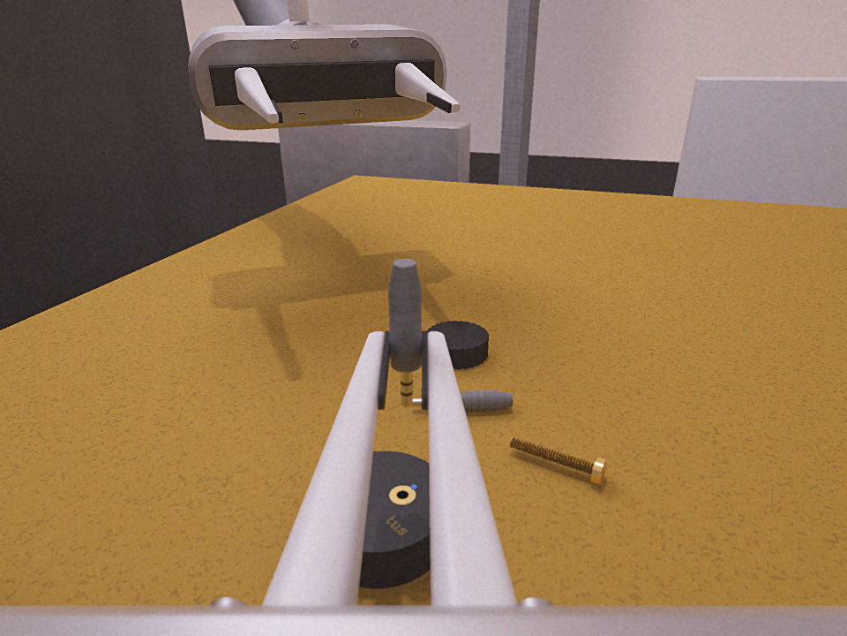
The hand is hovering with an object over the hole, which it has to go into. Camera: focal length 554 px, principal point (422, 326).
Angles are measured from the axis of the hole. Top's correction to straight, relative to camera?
2° away from the camera.

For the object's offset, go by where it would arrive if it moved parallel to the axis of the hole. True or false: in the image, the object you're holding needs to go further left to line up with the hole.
True

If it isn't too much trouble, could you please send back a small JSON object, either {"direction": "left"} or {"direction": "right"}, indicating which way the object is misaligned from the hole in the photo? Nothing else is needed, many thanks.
{"direction": "right"}

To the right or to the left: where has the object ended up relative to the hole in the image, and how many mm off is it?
To the right, 2 mm

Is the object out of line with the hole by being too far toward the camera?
Yes

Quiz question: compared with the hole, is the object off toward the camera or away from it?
Toward it
